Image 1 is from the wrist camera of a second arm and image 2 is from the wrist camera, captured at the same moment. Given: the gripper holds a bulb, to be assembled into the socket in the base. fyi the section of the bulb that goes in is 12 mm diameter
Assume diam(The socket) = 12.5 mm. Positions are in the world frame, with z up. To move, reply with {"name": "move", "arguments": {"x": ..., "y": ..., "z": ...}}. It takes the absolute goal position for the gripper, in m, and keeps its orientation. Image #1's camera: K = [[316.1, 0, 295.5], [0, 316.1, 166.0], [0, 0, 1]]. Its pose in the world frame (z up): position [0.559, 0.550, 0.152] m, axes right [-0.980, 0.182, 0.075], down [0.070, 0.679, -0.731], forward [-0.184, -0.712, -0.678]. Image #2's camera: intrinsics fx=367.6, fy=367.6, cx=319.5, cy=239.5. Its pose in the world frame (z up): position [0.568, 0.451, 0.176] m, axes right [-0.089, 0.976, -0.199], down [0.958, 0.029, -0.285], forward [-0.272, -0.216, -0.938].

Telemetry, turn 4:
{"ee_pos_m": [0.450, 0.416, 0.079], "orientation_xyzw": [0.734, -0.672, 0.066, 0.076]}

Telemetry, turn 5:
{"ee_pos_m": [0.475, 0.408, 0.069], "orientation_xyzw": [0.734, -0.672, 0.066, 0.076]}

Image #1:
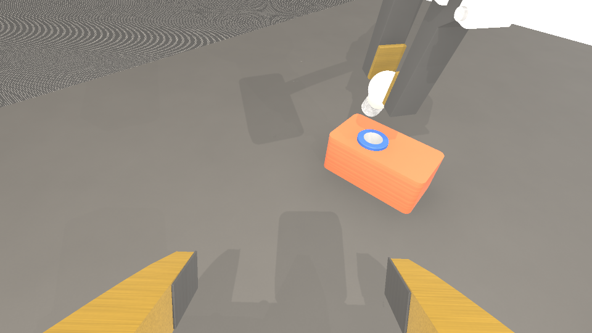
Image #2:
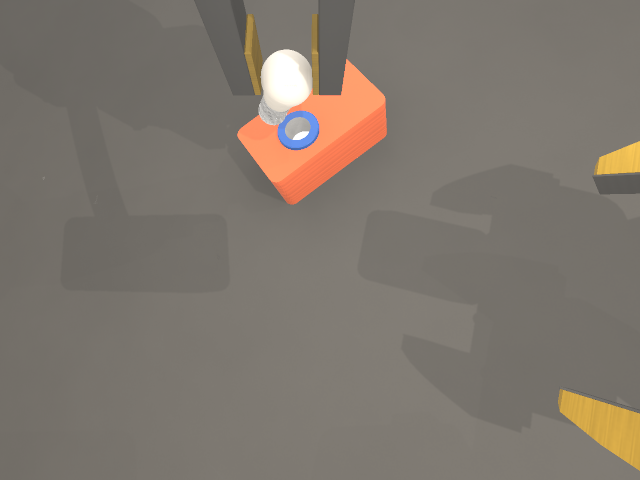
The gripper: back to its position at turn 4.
{"name": "move", "arguments": {"x": 0.450, "y": 0.416, "z": 0.079}}

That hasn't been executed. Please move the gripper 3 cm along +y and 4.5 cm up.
{"name": "move", "arguments": {"x": 0.475, "y": 0.438, "z": 0.114}}

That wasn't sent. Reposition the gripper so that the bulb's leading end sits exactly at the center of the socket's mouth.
{"name": "move", "arguments": {"x": 0.471, "y": 0.414, "z": 0.050}}
